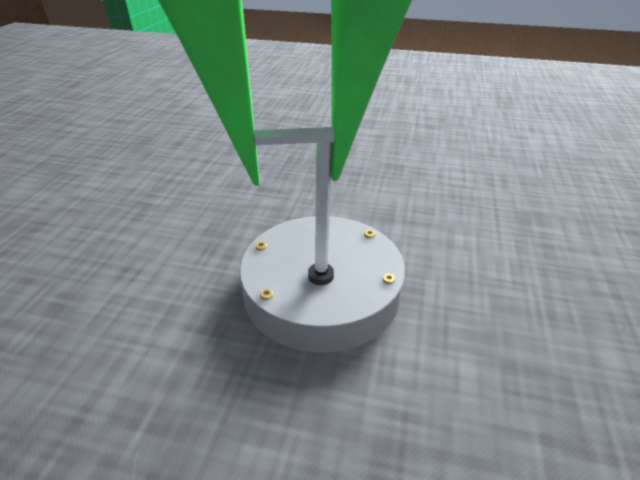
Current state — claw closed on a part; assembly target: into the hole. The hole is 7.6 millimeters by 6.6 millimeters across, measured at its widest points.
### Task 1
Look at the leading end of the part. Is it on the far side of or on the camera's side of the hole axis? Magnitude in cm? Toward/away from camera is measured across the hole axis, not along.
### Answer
0.08 cm to the camera's side
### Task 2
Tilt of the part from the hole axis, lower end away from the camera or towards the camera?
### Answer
away
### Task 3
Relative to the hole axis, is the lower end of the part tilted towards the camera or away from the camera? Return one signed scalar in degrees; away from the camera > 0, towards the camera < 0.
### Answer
5
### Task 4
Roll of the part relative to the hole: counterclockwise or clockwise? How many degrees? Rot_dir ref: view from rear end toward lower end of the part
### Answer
Unclear from this view: somewhere between 18 degrees clockwise and 10 degrees counterclockwise. A closer look or another angle would help.
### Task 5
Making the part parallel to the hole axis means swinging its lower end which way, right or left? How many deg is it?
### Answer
1 degree right
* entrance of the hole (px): (320, 271)
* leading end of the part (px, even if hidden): (321, 268)
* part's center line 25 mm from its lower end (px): (322, 233)
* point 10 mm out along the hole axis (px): (320, 256)
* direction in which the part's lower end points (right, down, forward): [-0.03, 0.71, 0.71]
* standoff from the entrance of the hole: 0.28 cm
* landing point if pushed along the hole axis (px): (321, 272)
